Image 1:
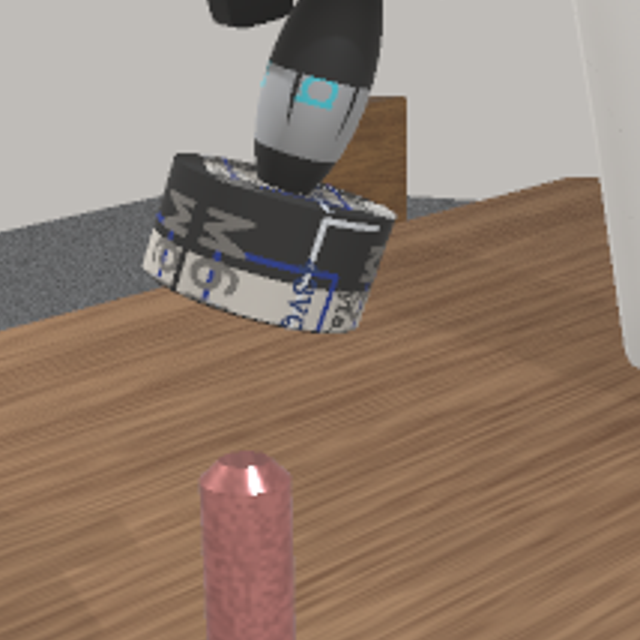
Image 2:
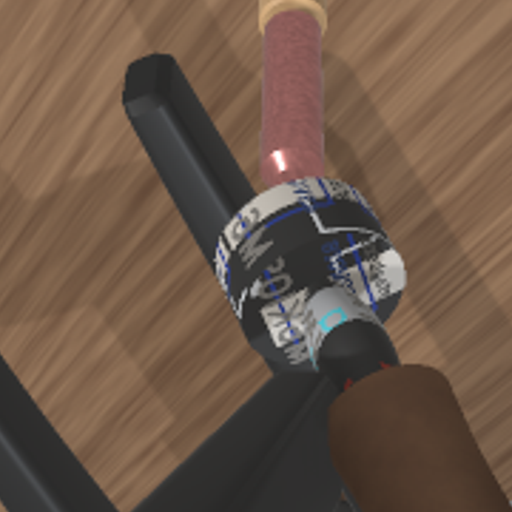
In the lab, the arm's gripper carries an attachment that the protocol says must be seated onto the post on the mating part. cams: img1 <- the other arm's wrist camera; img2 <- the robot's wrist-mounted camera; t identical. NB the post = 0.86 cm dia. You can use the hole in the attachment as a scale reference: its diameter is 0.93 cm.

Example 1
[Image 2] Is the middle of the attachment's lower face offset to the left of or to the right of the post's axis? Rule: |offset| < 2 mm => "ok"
ok

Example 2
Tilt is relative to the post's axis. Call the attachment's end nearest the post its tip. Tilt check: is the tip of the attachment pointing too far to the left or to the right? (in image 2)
left

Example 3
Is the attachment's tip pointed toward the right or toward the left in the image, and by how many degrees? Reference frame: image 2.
Toward the left, 19°

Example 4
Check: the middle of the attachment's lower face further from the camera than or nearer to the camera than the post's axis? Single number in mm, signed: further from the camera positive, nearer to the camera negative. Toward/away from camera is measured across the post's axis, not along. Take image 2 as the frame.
-4

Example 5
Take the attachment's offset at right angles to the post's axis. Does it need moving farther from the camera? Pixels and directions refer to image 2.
Yes.

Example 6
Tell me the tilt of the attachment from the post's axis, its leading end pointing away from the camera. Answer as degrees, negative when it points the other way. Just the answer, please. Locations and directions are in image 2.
4
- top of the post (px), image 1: (244, 459)
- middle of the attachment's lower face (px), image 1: (248, 295)
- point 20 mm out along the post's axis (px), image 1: (236, 248)
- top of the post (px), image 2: (292, 181)
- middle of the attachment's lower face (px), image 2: (294, 242)
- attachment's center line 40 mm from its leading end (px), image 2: (426, 489)
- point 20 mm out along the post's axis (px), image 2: (294, 297)
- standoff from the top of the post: 15 mm
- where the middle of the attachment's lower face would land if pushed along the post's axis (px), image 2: (293, 159)
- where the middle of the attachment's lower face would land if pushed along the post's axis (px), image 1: (253, 445)
